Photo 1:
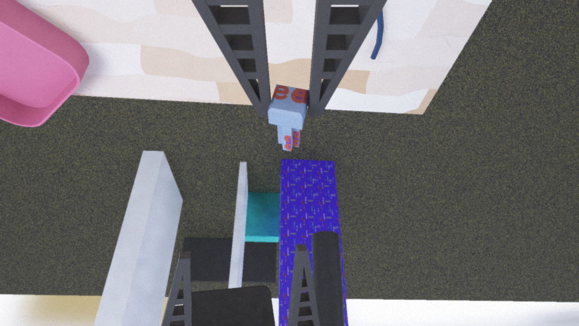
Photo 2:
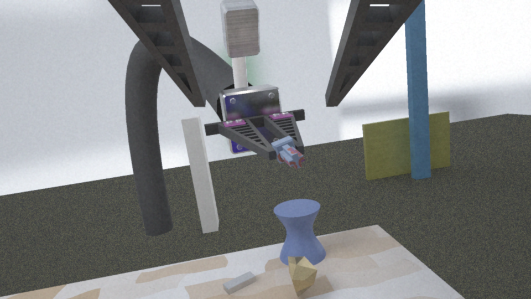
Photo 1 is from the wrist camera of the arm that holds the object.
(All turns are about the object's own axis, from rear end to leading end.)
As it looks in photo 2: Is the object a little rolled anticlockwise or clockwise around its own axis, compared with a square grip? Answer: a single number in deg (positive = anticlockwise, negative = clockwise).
13

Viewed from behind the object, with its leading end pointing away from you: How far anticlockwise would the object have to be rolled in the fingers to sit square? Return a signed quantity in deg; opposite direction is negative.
13

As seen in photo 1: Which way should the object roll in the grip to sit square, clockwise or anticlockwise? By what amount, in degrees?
anticlockwise, 13°
